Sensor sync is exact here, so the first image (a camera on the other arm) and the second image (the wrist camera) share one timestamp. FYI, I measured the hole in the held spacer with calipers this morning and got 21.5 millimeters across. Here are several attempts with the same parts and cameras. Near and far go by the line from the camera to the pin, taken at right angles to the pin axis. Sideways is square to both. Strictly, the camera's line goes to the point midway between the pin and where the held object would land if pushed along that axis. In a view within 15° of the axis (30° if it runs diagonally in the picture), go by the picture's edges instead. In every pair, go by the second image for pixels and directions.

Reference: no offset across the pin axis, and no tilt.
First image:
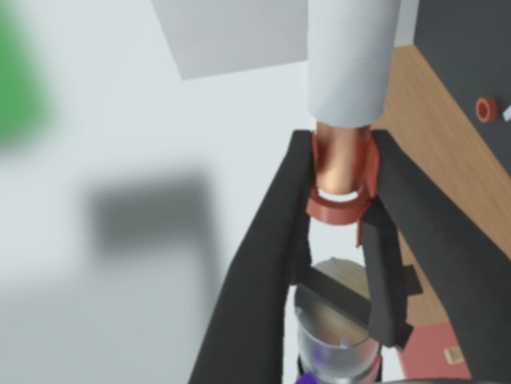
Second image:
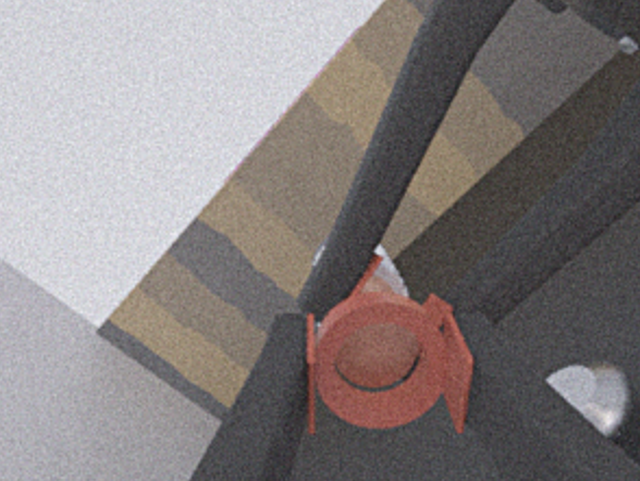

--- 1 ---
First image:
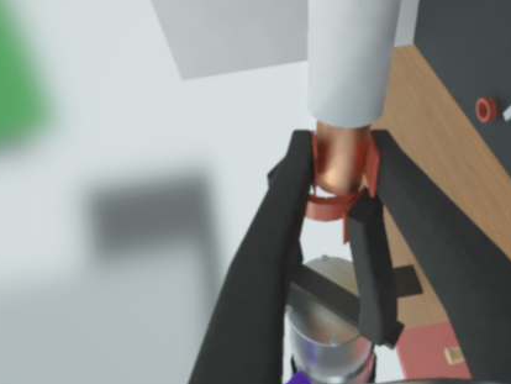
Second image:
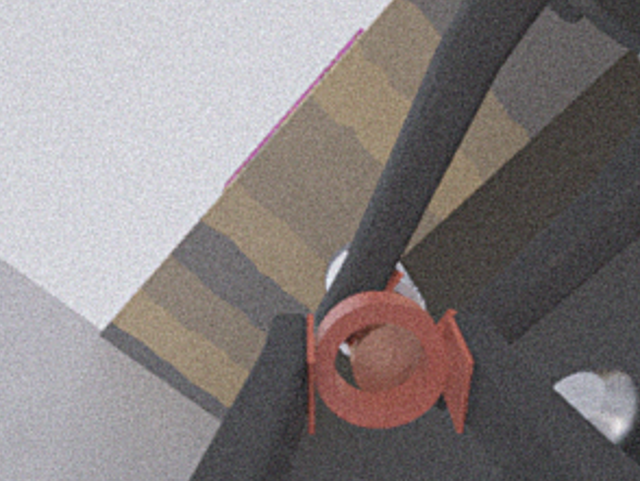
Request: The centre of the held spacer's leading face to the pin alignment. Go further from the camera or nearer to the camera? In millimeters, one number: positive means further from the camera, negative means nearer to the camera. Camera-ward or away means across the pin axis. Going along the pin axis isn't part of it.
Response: 5
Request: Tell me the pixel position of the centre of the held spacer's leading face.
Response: (376, 352)

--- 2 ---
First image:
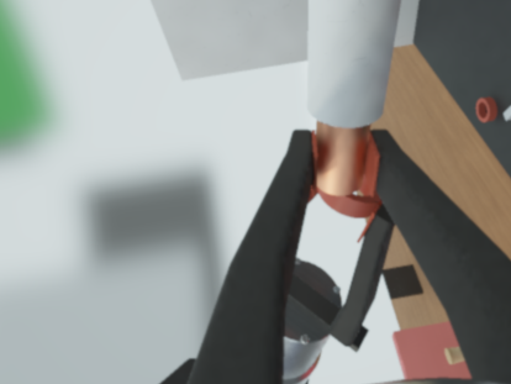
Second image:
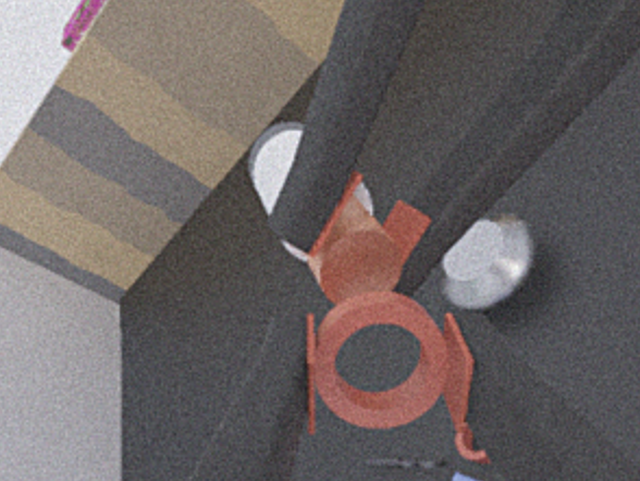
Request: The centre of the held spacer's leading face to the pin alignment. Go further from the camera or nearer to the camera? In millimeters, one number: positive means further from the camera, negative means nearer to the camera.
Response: -14
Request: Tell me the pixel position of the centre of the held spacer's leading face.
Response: (376, 352)

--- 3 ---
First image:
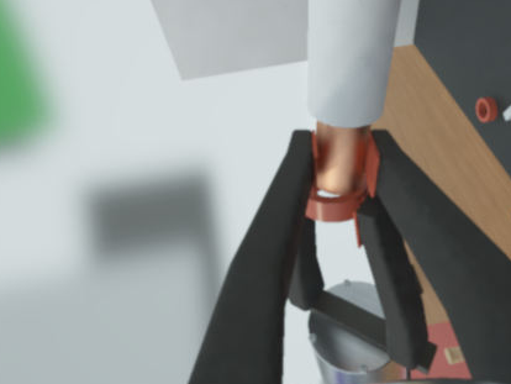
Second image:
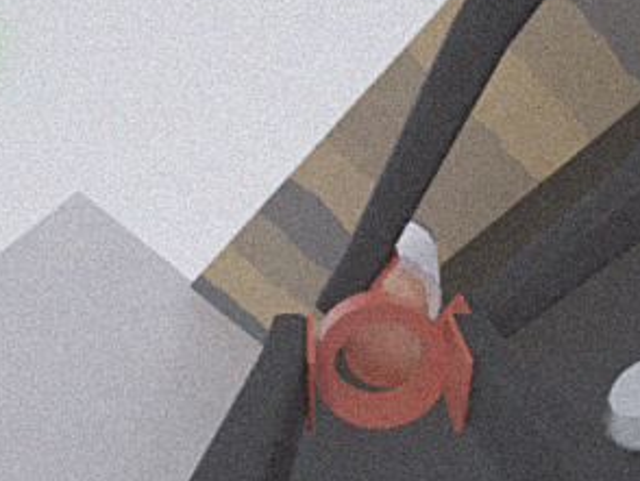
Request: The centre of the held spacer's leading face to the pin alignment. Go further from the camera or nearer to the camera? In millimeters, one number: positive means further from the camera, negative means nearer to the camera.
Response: 0
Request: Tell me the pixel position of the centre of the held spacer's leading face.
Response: (376, 352)

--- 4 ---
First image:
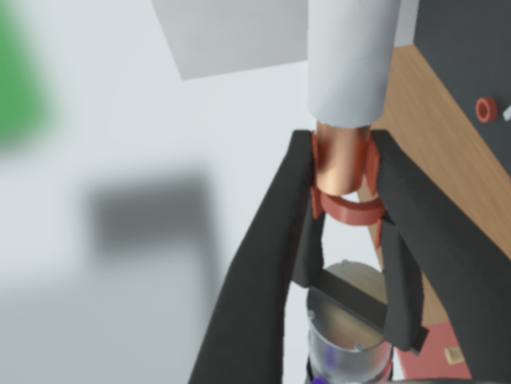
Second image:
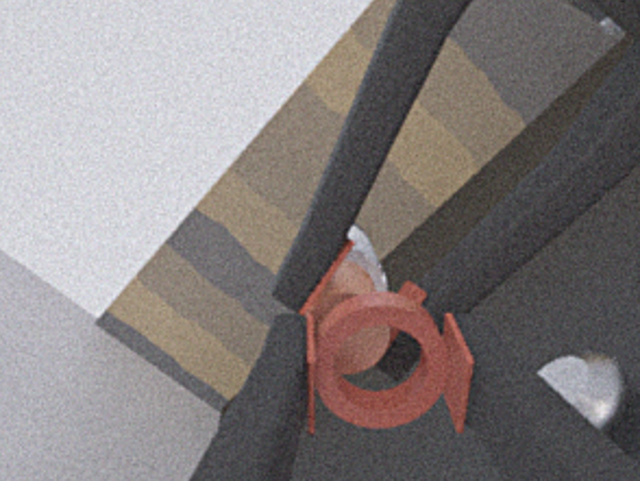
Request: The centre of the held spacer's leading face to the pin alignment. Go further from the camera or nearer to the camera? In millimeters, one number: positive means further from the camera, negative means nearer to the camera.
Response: -5
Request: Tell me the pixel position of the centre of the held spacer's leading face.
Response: (377, 351)
